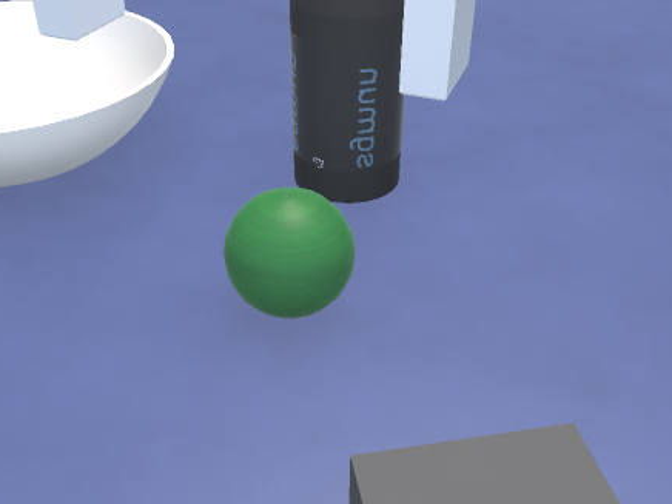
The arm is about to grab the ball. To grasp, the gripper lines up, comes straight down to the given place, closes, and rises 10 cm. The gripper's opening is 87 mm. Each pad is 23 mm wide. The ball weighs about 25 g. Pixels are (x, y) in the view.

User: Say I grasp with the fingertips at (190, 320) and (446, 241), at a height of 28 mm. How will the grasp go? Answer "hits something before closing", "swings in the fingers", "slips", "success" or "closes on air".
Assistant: slips
